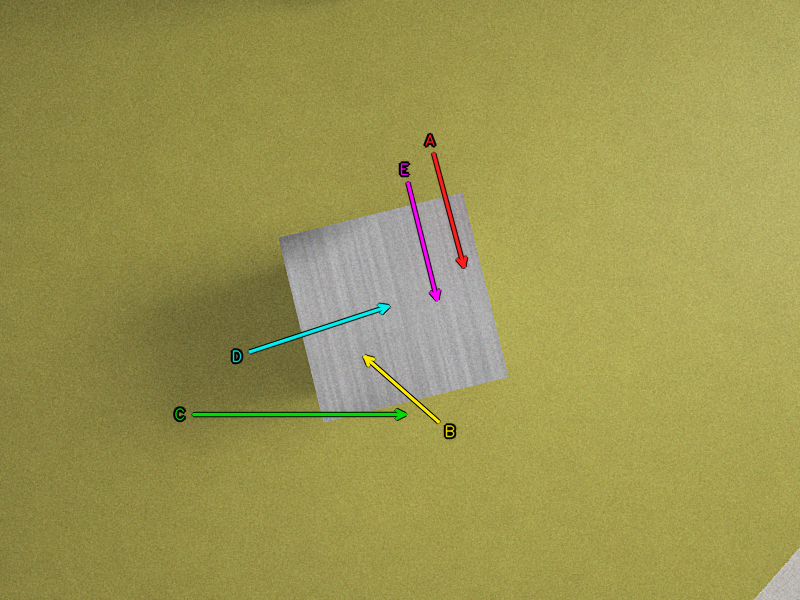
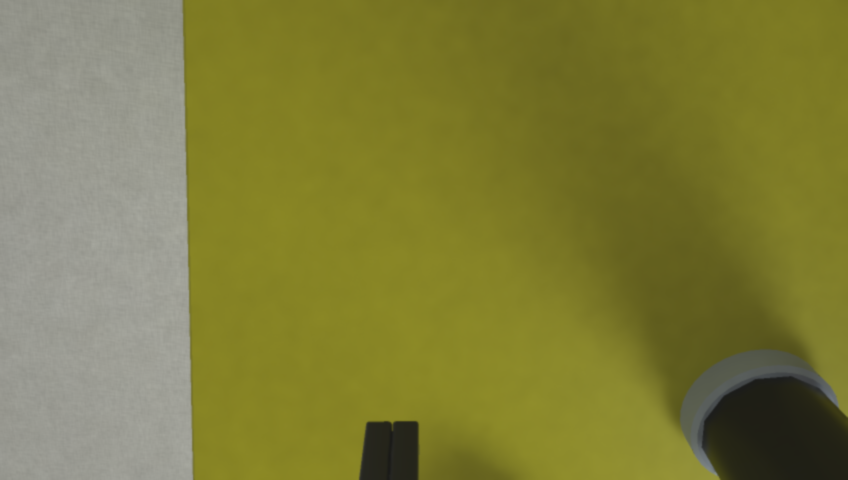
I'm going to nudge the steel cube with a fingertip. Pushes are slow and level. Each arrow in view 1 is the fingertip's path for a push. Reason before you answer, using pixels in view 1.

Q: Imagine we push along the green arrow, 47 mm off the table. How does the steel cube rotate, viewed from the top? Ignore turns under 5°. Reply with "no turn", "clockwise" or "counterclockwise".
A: Center of mass: (394, 307)
Path: (193, 414) to (404, 414)
Looking along the push, its line passes 33 mm right of the center of mass.
Pushing on the right turns it counterclockwise.
Answer: counterclockwise
